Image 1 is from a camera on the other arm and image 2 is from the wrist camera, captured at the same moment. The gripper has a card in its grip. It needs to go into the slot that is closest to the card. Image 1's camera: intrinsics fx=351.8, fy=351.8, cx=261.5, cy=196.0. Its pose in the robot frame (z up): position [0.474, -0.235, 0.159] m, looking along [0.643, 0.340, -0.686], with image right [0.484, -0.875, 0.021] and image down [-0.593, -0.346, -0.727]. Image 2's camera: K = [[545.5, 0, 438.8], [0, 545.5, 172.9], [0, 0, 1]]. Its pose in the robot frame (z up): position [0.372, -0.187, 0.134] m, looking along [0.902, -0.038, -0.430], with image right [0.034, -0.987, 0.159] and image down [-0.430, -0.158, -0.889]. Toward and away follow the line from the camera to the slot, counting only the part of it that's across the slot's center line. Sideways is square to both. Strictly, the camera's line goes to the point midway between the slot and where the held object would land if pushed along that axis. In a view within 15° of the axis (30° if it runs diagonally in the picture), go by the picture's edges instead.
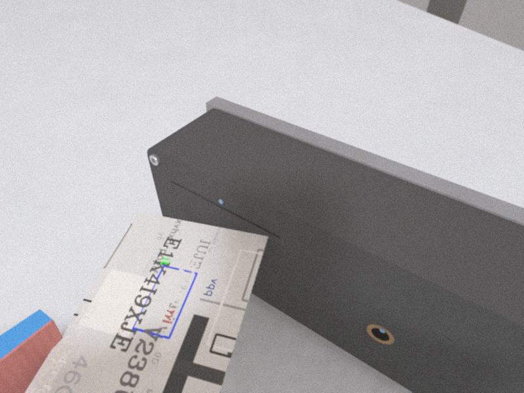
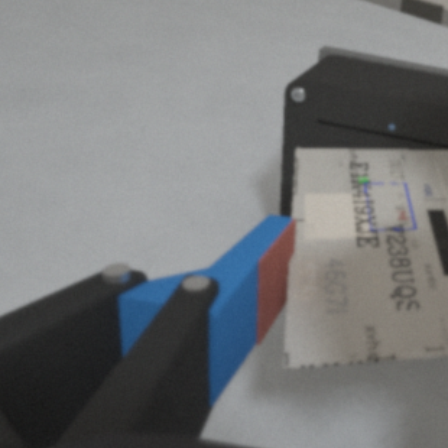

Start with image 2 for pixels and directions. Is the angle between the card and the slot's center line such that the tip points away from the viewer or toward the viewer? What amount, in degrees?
0°

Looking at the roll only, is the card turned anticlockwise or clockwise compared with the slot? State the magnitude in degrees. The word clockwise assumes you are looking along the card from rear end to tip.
anticlockwise, 2°

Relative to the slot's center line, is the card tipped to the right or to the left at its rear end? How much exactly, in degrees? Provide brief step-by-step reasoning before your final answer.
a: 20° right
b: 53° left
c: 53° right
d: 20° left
Tip at (377, 150)
50 mm back along its center line: (394, 247)
If it were straight, that would be at (334, 222)
The difference has a component of 64.4 px to the right
At about 3.78 px/mm, that's 64.4 / 3.78 = 17.0 mm
Its rear end leans asin(17.0 / 50) = 20° that way, so its tip points to the left
Answer: a

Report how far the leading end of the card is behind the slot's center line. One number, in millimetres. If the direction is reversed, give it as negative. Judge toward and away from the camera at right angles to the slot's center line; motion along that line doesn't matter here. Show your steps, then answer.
Image 2: tip at (377, 150), slot at (390, 135)
Image 1: tip at (200, 223), slot at (221, 207)
Let g be the gap along the axis, d the offset away from image 2's camera, and s the offset to the right in image 2
s ≈ -1.5 mm
In image 2 it looks 6.7 mm out along the axis: 0.4 g + 0.91 d + 0.01 s = 6.7
In image 1 it looks 10.3 mm out along the axis: 0.85 g + 0.51 d - 0.12 s = 10.3
Solving: g = 10.2 mm, d = 2.9 mm
Answer: +2.9

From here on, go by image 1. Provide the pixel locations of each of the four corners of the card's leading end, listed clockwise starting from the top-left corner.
(141, 212), (264, 235), (264, 236), (141, 213)

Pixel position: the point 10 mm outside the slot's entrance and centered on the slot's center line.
(205, 222)

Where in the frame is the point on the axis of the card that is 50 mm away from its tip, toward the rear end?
(138, 356)

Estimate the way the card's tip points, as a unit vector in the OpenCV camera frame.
[0.26, -0.74, 0.62]

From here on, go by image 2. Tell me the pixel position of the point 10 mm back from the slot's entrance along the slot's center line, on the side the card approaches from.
(385, 146)

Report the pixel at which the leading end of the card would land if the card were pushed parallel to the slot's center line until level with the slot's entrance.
(383, 139)

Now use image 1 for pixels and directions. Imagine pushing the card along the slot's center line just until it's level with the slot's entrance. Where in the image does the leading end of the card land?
(217, 208)

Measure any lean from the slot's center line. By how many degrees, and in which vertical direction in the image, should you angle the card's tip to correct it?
19° down
